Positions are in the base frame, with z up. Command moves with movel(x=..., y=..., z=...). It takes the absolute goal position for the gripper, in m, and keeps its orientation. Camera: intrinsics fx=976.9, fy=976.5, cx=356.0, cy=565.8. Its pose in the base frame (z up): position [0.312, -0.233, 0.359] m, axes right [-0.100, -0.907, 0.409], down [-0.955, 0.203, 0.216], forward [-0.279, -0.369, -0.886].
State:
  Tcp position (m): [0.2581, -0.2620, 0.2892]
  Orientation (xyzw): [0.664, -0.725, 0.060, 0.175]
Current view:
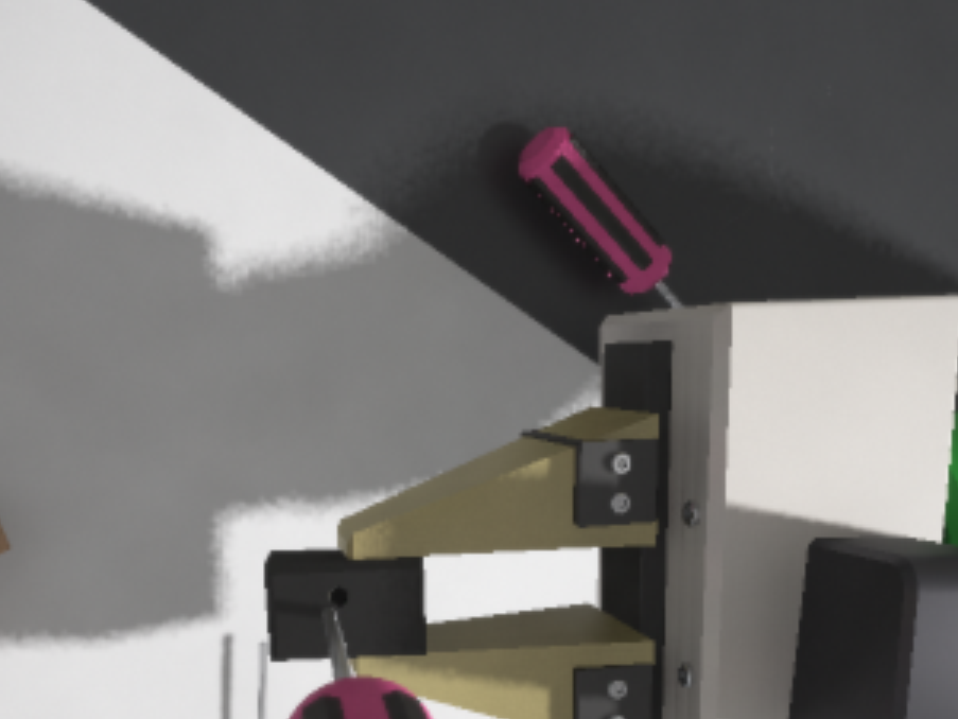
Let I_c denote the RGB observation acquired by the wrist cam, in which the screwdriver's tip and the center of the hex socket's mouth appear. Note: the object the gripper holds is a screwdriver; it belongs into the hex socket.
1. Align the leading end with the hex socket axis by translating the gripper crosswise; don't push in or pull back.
movel(x=0.2612, y=-0.2642, z=0.2899)
